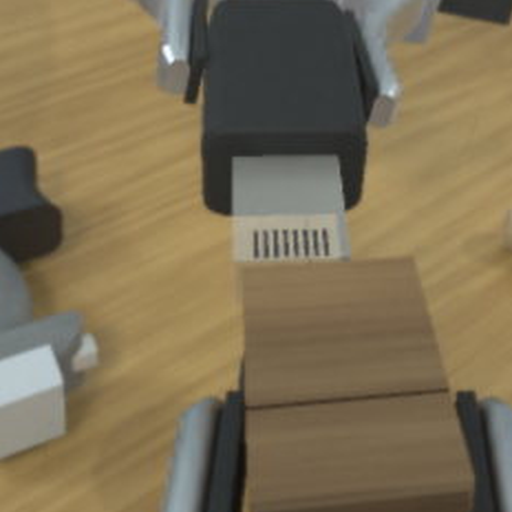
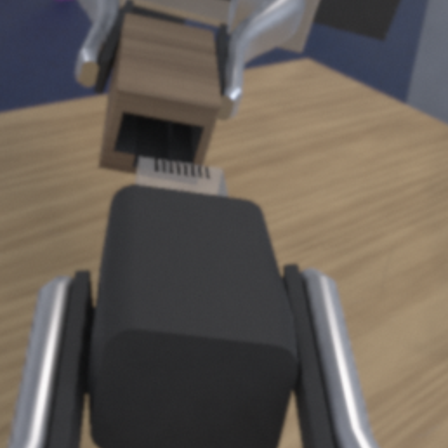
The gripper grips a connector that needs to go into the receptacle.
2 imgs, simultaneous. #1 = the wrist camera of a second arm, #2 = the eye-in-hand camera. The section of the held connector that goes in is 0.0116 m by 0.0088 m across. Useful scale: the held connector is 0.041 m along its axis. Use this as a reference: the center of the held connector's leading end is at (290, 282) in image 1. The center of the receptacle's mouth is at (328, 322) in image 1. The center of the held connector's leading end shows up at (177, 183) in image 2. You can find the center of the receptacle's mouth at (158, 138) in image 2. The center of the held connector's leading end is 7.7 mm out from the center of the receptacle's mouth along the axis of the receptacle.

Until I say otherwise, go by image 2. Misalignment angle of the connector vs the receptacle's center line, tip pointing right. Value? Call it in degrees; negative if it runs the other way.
-1
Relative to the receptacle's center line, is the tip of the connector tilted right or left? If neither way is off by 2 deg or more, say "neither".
neither
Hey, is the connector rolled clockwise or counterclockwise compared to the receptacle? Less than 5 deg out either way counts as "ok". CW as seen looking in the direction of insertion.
ok
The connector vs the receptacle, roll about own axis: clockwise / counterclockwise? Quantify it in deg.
3 deg counterclockwise
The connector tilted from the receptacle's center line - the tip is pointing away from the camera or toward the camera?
Away
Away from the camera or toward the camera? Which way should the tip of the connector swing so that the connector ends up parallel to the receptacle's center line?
Toward
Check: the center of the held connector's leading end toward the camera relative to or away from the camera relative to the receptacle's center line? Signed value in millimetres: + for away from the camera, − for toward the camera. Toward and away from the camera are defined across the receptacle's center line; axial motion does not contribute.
2
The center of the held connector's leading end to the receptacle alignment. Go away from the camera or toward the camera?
Toward
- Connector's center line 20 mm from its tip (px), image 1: (282, 144)
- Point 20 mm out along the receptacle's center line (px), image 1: (311, 196)
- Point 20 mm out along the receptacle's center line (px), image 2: (156, 233)
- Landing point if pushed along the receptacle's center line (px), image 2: (176, 150)
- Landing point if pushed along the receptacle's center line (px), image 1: (296, 337)
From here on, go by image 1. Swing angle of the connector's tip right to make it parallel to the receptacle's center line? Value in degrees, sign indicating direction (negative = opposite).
2
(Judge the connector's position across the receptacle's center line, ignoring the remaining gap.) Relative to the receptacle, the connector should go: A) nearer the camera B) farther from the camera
A
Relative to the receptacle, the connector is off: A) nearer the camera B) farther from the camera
B
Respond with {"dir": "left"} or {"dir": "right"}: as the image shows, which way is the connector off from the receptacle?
{"dir": "left"}
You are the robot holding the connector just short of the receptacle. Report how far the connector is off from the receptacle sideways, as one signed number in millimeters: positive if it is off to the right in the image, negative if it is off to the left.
-3 mm
